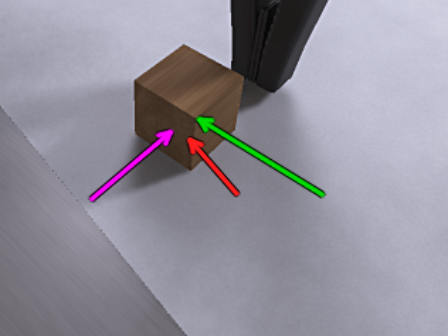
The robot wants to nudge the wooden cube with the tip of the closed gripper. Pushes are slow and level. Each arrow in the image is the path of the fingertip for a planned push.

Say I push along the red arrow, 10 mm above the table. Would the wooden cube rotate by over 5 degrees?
Yes
